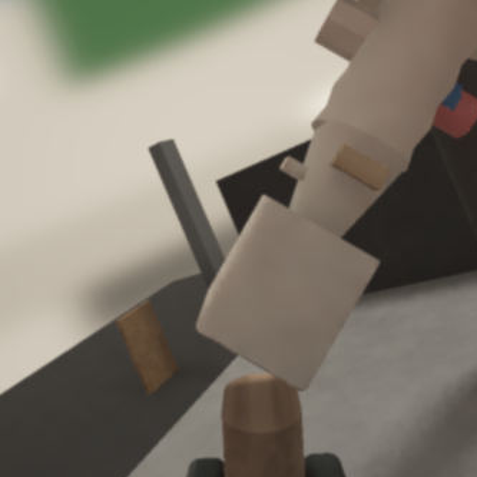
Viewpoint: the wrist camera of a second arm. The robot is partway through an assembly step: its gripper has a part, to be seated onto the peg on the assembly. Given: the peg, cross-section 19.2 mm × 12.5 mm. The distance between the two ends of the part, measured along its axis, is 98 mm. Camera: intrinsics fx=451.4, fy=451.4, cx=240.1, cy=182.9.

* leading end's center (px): (249, 333)
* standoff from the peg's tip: 12 mm
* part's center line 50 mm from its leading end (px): (406, 59)

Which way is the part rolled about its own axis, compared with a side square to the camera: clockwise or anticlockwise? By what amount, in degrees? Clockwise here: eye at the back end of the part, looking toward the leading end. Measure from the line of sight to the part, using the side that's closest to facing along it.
anticlockwise, 10°
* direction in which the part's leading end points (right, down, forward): [-0.50, 0.87, 0.00]

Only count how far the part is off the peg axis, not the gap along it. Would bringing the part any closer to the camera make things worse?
Yes

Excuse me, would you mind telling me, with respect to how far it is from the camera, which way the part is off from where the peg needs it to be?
Too near the camera
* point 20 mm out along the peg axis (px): (254, 277)
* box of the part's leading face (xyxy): [193, 289, 306, 395]

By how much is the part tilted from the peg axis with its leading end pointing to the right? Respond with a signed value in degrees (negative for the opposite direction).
-33

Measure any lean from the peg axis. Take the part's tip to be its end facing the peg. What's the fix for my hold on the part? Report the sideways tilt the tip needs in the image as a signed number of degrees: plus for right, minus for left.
33°
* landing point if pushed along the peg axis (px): (253, 406)
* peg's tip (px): (260, 399)

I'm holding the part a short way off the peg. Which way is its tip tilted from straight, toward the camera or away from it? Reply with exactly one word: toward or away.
toward
